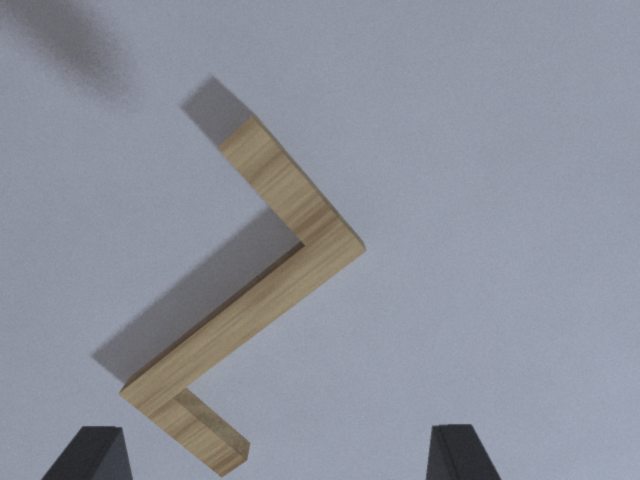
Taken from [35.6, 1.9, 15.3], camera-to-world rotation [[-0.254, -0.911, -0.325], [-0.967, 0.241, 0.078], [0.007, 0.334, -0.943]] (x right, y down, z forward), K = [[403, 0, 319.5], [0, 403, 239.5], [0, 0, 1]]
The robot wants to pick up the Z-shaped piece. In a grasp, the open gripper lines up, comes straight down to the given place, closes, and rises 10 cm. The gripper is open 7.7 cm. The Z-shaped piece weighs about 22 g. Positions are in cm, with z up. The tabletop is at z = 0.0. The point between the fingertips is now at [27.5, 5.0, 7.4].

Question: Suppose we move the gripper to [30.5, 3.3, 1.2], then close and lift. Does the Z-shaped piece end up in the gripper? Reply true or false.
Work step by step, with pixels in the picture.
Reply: Open fingertips: [211, 248] and [417, 247]
Their height above the table: 1.2 cm
Way in: clear.
Between the pads: nothing. They close 0.2 cm short of it.
Answer: false

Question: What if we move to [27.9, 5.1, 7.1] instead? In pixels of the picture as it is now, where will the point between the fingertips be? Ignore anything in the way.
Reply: [274, 433]

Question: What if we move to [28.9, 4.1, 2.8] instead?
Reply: [304, 309]

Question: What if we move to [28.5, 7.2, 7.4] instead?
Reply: [186, 440]

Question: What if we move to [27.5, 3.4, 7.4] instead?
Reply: [338, 442]
